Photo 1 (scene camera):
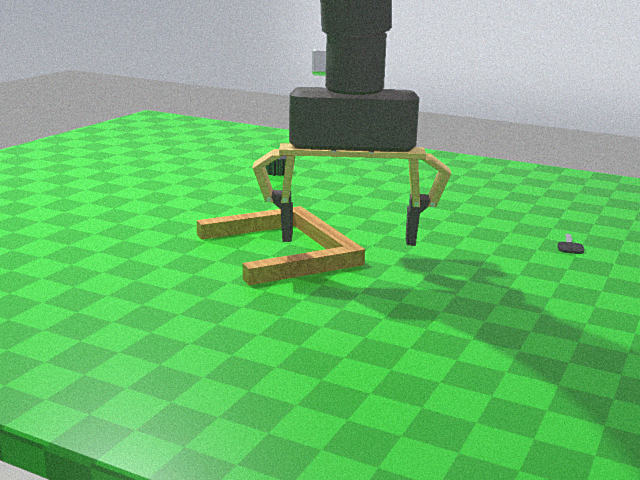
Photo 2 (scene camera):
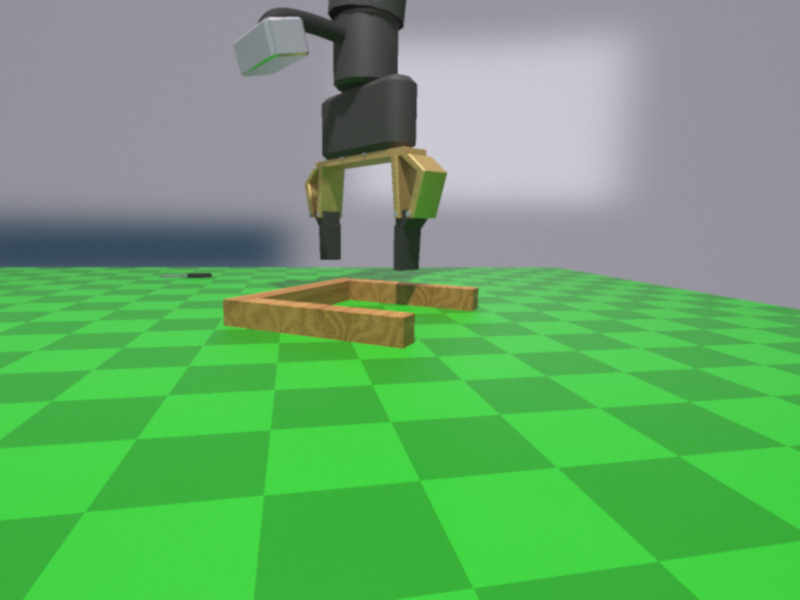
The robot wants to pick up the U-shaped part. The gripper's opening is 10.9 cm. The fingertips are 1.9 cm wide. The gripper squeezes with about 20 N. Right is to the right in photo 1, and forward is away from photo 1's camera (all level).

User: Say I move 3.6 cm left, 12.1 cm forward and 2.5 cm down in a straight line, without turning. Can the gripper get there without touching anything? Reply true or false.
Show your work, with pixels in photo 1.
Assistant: Path of the gripper's tip: (348, 240) to (312, 222)
Height above the table: 3.0 cm to 0.4 cm
After 9.9 cm, a finger hits the U-shaped part at (261, 216).
Answer: false
